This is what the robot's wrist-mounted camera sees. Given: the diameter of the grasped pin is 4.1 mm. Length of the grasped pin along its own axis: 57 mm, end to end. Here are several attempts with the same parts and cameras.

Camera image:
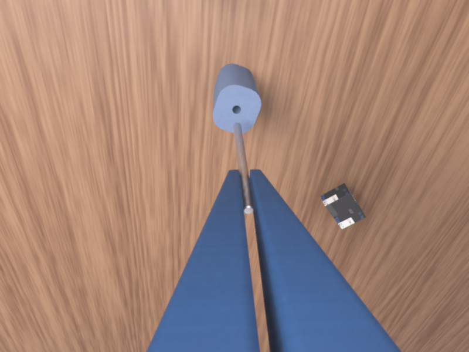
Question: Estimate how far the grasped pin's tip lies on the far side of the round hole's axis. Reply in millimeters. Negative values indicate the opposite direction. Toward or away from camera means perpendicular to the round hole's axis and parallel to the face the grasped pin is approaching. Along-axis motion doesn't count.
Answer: 5.4
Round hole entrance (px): (236, 109)
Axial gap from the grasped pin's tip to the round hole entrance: 7.4 mm

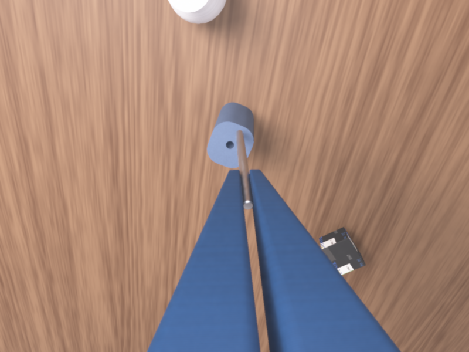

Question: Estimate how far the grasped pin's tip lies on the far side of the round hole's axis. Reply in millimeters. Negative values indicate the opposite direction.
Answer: -8.6
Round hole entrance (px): (230, 145)
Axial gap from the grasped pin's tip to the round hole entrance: 3.3 mm

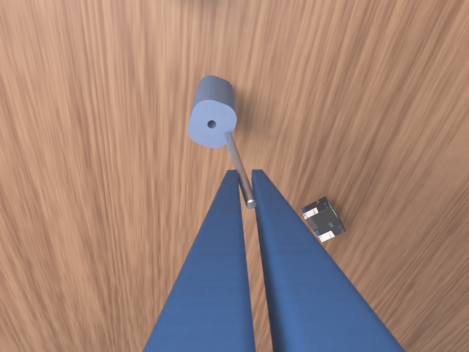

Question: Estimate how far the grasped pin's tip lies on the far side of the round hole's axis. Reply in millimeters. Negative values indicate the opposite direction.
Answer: 4.9
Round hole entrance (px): (211, 124)
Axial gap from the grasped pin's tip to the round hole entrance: 1.5 mm
